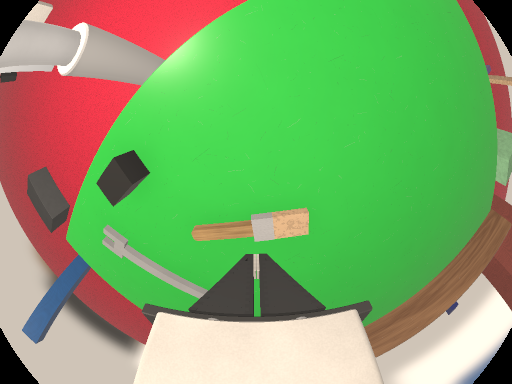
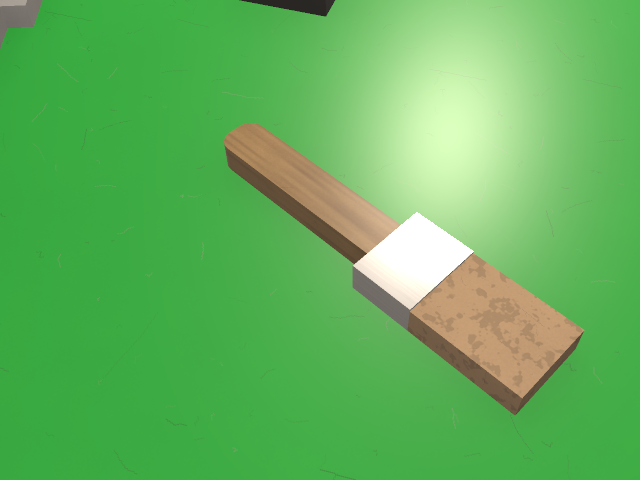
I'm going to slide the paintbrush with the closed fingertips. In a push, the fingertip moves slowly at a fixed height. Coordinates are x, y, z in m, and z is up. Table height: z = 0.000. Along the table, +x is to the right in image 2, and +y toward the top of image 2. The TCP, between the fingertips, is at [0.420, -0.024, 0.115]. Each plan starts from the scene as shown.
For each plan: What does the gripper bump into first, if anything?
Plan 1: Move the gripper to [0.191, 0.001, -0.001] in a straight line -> The wrench
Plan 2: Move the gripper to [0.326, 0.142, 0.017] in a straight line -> The block
